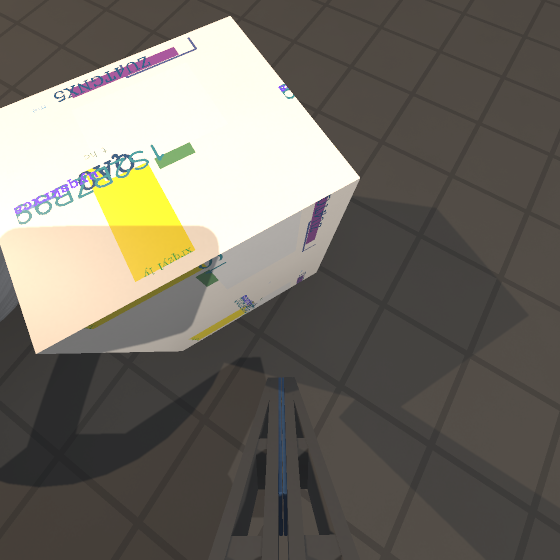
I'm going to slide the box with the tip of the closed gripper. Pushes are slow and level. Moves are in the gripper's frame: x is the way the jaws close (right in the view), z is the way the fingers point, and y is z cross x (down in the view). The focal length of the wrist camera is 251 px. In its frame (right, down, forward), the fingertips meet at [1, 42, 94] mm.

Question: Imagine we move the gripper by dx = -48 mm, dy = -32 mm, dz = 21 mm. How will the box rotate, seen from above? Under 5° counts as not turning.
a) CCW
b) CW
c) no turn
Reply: b
